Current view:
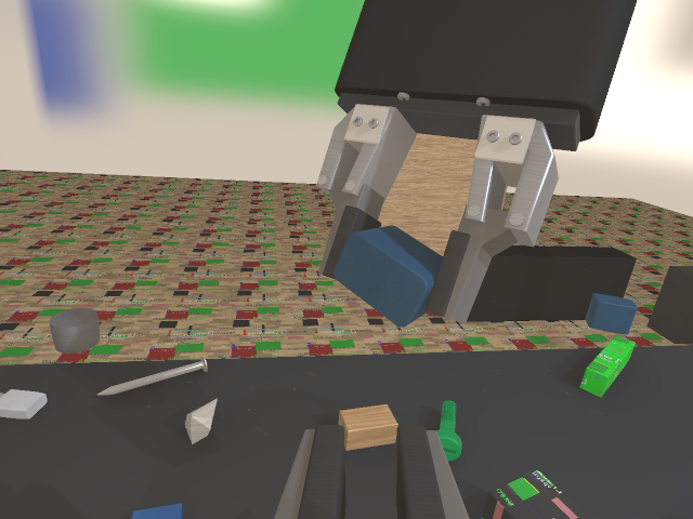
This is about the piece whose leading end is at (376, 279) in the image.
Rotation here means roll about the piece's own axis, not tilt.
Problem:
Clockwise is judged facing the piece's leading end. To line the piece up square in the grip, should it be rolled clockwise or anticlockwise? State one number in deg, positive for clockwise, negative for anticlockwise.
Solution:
-18
